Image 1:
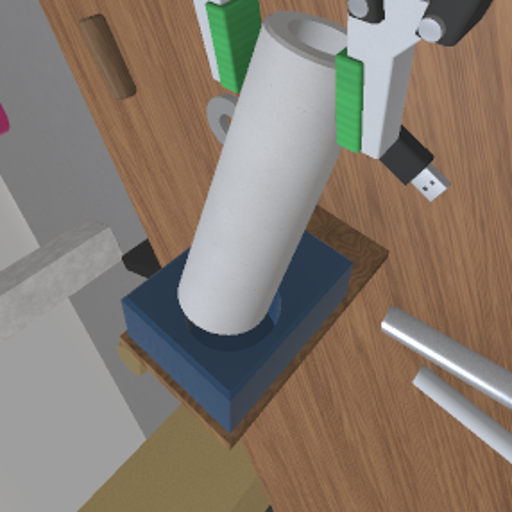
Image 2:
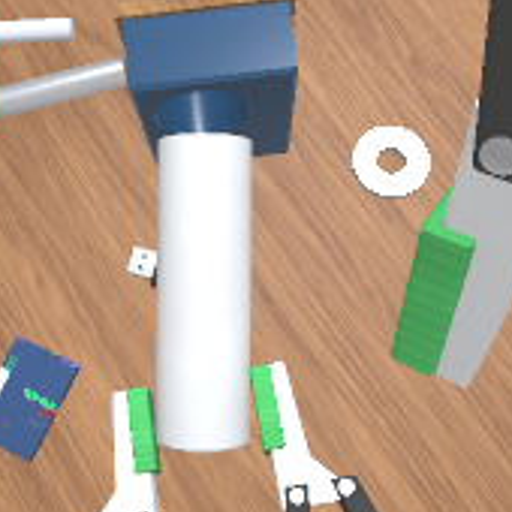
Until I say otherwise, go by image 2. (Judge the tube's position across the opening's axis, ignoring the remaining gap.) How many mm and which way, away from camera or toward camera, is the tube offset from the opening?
4.3 mm toward the camera.

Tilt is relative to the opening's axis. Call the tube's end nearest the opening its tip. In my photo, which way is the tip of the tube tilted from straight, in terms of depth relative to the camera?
Toward the camera

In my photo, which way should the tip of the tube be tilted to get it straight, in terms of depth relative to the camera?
Away from the camera

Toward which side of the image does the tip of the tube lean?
Right

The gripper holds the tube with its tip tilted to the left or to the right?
The tip is tilted to the right.
